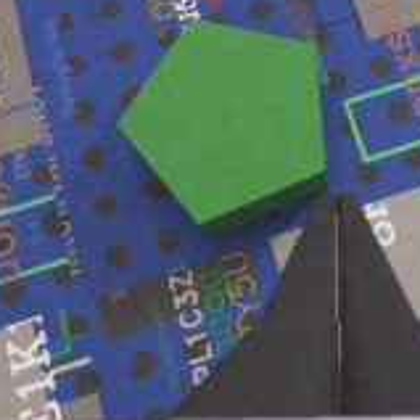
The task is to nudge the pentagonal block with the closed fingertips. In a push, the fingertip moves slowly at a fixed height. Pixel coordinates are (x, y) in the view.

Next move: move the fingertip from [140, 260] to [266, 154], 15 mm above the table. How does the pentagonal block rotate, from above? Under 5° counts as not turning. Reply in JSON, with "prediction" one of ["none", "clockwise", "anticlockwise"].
{"prediction": "anticlockwise"}
